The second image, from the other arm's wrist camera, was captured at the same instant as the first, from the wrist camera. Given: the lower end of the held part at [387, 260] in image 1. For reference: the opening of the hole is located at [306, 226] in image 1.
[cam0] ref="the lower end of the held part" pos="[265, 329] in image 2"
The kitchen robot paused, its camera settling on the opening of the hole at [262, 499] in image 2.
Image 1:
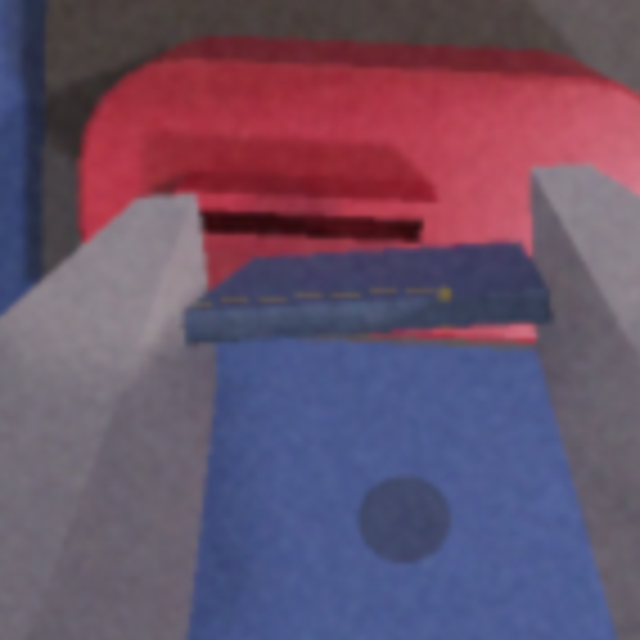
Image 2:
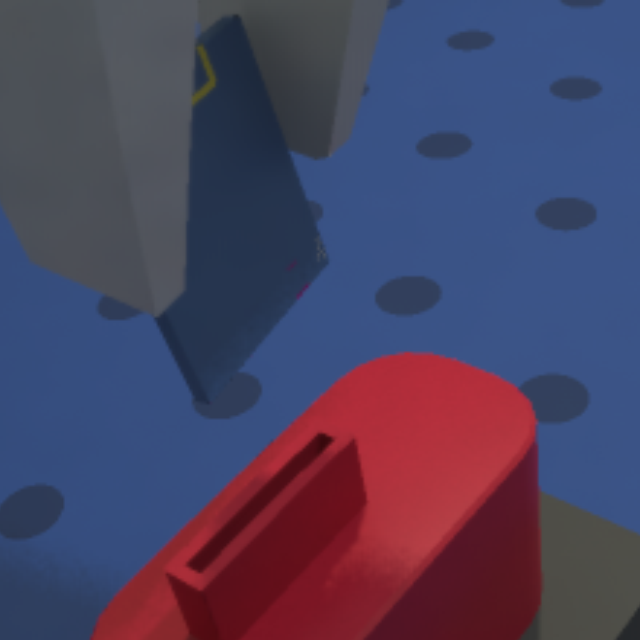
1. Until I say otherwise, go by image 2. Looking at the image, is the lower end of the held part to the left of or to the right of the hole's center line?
right

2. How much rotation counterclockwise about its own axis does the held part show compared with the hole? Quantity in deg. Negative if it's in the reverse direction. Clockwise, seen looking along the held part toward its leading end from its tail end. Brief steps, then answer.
Across its leading end, its midline runs from [204, 404] to [322, 262]
Matched to the hole, that would run from [193, 401] to [333, 263]
So it's rolled about 7° counterclockwise
So: 7

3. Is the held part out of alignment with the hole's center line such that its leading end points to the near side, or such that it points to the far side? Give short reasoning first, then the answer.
If it were straight, the held part would be seen about 53° from end-on
It's seen about 56° from end-on
Its tail end leans 56 - 53 = 3° to the far side, so its leading end points to the near side
So: near side

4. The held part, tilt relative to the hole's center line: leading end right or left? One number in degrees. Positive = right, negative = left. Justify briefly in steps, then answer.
Leading end at [265, 329]
20 mm back along its center line: [201, 177]
If it were straight, that would be at [231, 172]
The difference has a component of 30.3 px left
At about 10.18 px/mm, that's 30.3 / 10.18 = 3.0 mm
Its tail end leans asin(3.0 / 20) = 9° that way, so its leading end points right
So: 9

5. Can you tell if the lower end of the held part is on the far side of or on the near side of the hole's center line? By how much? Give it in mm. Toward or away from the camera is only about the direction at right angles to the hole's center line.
6.2 mm to the far side

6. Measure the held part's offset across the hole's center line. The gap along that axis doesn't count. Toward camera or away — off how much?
6.2 mm away from the camera.
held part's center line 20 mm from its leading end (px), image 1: [374, 291]
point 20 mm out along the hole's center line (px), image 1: [298, 276]
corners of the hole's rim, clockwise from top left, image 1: [190, 208], [423, 219], [421, 243], [189, 232]
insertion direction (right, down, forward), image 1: [0.01, -0.12, 0.99]
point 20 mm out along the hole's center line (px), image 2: [226, 367]
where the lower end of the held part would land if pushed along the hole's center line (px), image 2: [294, 452]
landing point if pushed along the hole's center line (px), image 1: [381, 214]
